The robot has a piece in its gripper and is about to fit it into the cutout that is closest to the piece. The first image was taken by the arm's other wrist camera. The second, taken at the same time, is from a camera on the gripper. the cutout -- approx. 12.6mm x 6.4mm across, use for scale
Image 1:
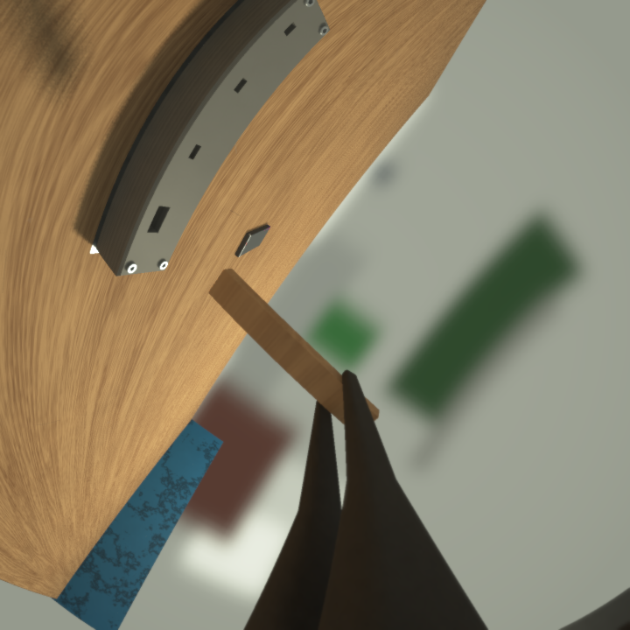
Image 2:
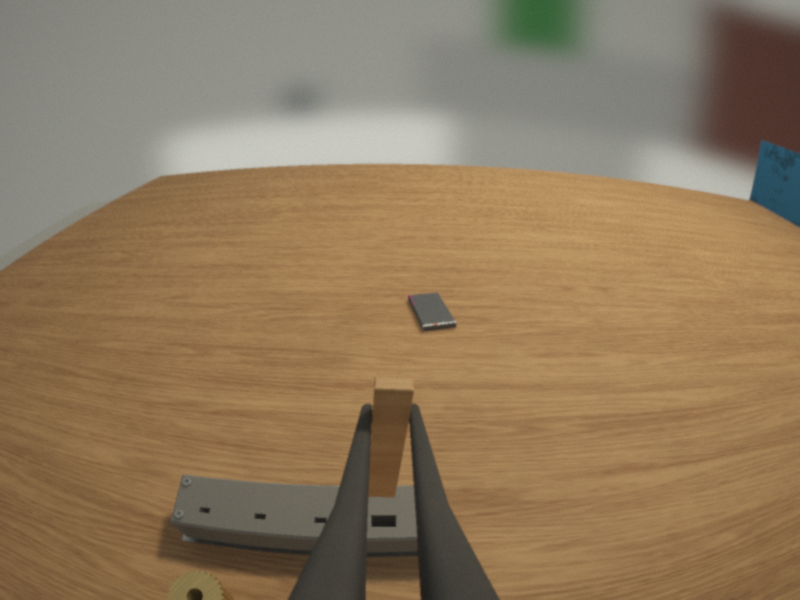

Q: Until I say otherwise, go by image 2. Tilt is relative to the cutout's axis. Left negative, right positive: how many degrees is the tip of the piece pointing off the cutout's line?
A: -4°
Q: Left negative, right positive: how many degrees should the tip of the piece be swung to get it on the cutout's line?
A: 4°
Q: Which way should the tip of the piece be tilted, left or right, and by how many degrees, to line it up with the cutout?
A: Right, 4 degrees
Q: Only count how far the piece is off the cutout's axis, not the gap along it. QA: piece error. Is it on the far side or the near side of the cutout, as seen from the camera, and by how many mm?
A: Near side, 2 mm
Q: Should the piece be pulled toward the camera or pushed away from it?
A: pushed
